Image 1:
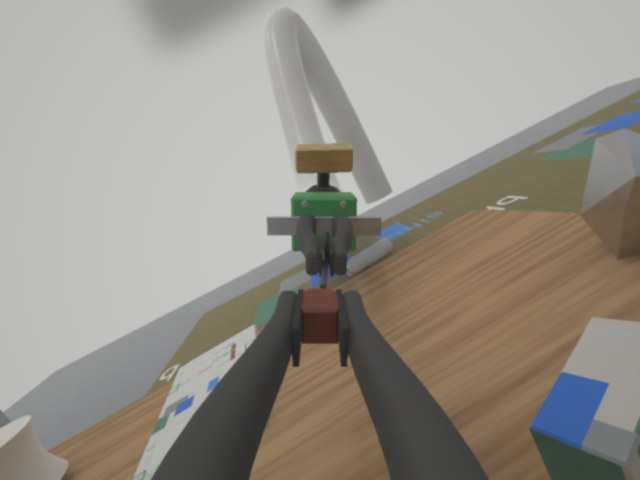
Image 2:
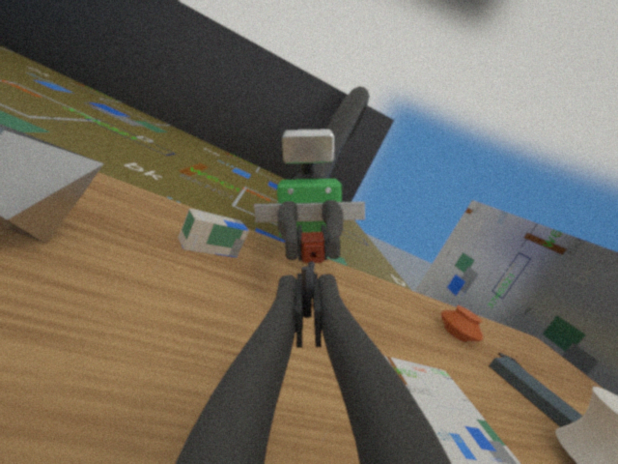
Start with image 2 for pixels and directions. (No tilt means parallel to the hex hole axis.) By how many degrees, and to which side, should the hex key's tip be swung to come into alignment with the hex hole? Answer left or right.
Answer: 3.1 degrees, left
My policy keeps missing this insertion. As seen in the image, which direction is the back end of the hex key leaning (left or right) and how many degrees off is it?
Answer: Left, 3.1 degrees
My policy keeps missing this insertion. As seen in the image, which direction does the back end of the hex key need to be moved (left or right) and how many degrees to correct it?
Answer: Right, 3.1 degrees
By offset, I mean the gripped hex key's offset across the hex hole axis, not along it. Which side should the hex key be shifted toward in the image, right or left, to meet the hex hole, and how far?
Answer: Right, 1.4 mm
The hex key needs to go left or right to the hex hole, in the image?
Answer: Right
